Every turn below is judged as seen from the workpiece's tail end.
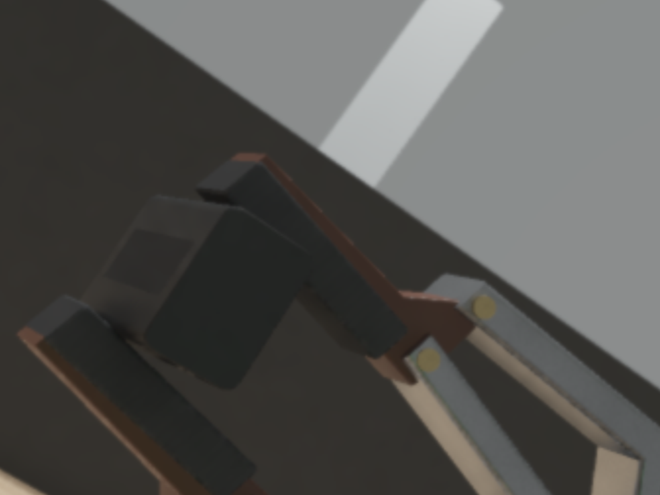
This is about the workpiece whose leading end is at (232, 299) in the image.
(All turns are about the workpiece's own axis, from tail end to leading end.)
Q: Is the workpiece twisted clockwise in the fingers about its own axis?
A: yes
